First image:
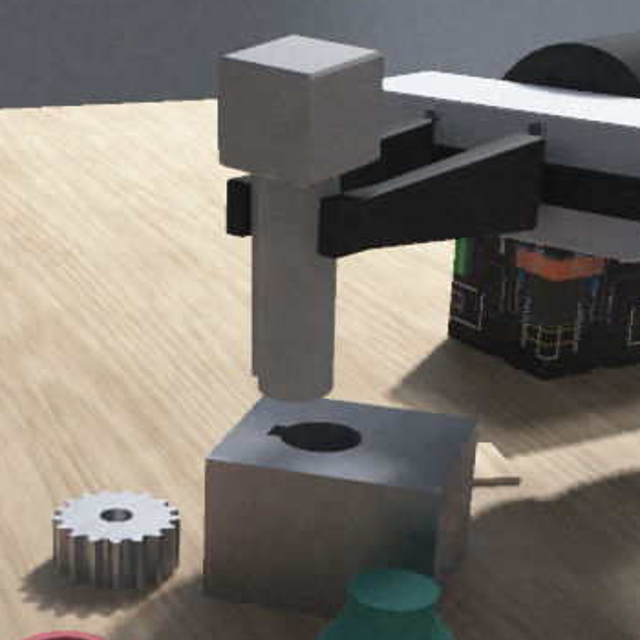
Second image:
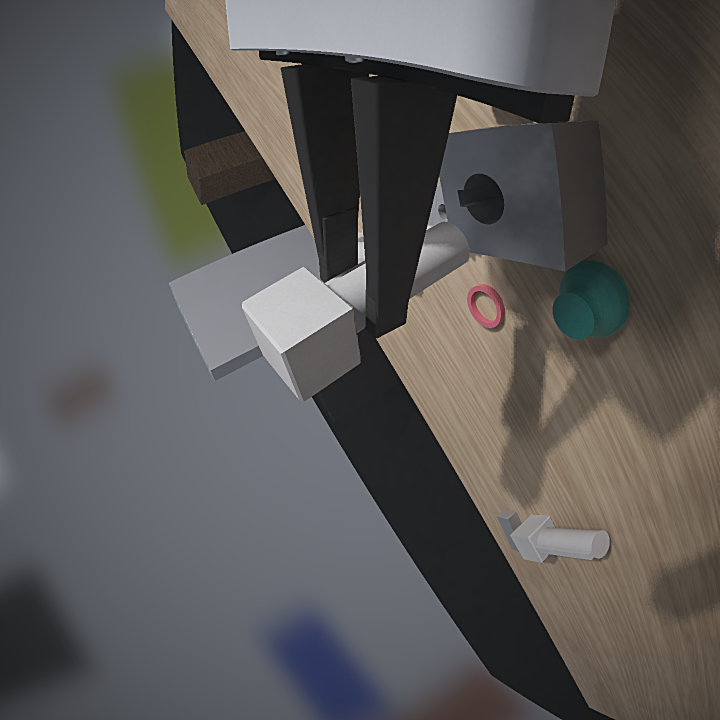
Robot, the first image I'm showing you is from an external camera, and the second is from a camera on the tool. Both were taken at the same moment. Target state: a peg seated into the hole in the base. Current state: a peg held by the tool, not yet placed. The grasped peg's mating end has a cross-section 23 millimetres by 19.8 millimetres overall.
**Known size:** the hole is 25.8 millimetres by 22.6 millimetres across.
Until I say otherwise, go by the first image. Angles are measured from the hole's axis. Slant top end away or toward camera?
away

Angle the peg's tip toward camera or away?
toward

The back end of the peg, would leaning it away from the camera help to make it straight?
Yes

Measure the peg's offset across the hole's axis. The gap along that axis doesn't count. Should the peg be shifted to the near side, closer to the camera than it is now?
No

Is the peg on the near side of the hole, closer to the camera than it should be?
Yes

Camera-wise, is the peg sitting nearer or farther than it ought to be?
nearer

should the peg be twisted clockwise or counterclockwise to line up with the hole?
counterclockwise

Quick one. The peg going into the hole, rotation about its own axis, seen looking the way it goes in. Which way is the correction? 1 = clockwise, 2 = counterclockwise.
2

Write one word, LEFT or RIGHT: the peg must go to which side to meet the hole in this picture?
RIGHT
